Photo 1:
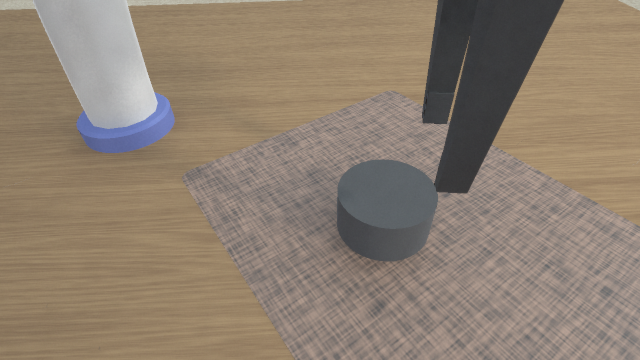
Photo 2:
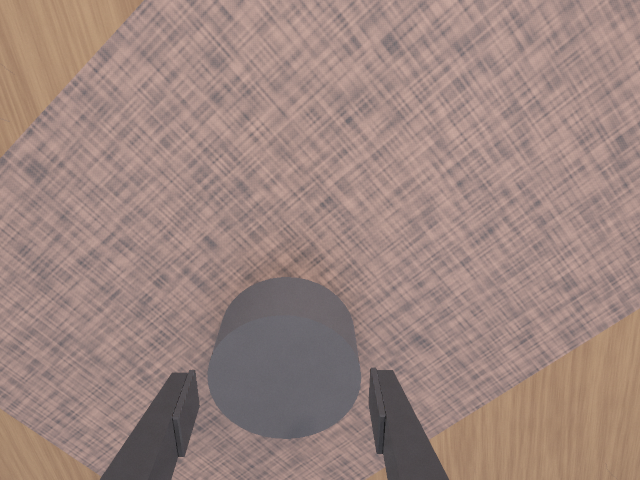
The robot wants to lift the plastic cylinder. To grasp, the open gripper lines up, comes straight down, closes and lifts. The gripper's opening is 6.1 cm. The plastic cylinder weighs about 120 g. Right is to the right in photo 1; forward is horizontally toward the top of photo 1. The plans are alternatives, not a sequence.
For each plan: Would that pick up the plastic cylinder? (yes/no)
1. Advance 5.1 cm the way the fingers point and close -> no
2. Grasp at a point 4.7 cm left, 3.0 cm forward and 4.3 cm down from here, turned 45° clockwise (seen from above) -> no
